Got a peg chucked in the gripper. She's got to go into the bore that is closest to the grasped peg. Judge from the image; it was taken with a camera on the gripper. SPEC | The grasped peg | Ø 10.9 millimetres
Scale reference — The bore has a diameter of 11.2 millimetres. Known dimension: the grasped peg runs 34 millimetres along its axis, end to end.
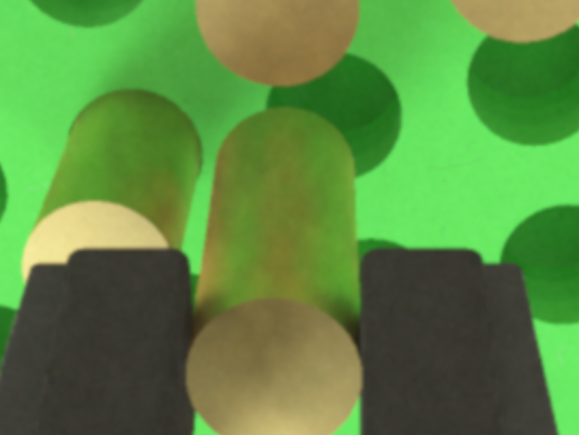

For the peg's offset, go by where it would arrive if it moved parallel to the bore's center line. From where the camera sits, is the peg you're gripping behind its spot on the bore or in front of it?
Behind

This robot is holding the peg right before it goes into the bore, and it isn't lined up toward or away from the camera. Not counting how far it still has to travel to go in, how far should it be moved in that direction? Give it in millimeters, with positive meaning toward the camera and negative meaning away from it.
+2.1 mm

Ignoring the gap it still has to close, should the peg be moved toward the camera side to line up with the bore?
Yes

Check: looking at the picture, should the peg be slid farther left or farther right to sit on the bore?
Farther right

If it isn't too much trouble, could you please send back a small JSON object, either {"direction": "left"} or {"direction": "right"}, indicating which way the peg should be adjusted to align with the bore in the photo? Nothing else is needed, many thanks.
{"direction": "right"}
